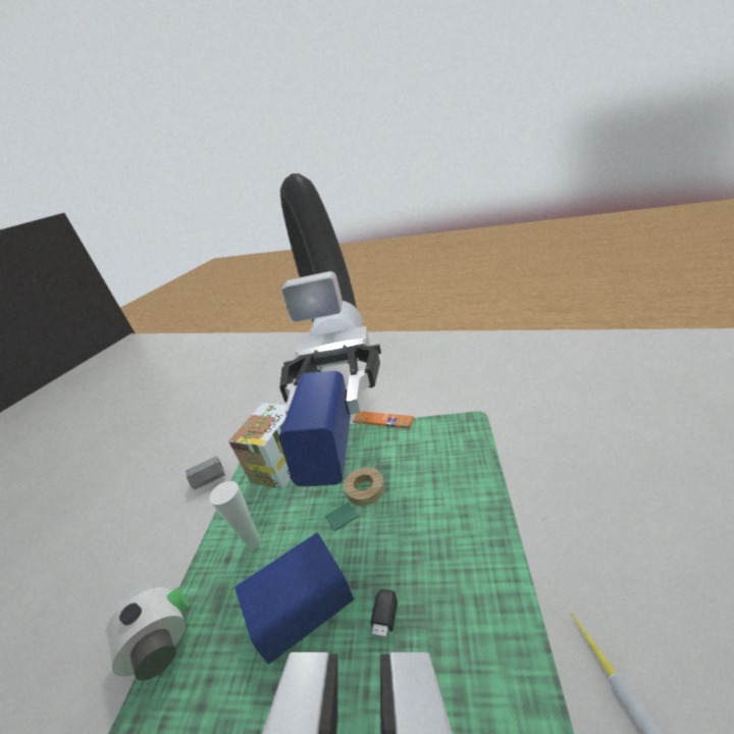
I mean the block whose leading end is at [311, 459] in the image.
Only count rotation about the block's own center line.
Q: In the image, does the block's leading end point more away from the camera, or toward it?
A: toward
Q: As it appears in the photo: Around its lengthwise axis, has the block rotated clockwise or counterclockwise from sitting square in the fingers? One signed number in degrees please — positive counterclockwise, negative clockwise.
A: -5
